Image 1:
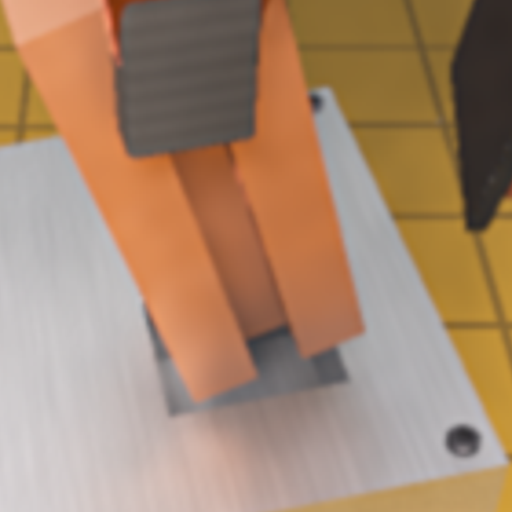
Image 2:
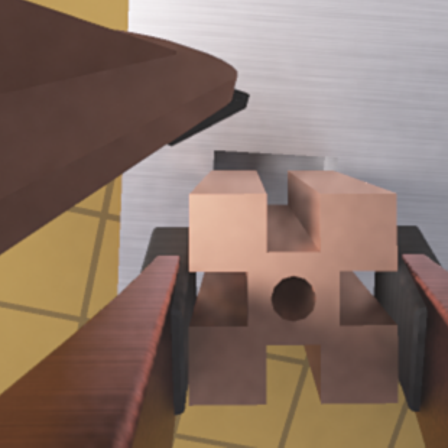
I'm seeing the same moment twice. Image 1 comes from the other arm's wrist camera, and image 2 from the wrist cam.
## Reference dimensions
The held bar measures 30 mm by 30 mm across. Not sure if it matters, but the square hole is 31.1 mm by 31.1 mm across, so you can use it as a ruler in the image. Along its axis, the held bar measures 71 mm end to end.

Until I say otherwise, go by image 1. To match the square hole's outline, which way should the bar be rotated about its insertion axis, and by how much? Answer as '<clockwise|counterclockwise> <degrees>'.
clockwise 4
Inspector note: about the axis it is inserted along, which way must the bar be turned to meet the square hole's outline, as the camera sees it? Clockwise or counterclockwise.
clockwise
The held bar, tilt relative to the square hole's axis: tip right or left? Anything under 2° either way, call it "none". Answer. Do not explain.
Right
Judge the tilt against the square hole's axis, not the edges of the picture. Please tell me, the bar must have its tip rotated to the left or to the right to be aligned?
To the left.
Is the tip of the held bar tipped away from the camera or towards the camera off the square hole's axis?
Away
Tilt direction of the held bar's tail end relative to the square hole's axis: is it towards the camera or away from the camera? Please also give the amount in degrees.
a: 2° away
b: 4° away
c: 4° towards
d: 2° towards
c
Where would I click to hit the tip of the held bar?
(253, 304)
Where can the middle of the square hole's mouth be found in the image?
(239, 333)
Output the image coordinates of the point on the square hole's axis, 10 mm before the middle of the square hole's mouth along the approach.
(237, 292)
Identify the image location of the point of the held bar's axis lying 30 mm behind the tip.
(205, 178)
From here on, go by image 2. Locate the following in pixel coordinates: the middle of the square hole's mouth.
(271, 212)
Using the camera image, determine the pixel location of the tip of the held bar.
(271, 231)
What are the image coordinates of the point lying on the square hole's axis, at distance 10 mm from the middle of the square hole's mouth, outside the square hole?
(273, 226)
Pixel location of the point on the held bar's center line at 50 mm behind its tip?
(284, 270)
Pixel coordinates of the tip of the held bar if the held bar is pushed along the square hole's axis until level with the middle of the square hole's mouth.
(270, 222)
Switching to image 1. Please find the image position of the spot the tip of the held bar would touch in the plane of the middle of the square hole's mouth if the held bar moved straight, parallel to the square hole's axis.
(254, 330)
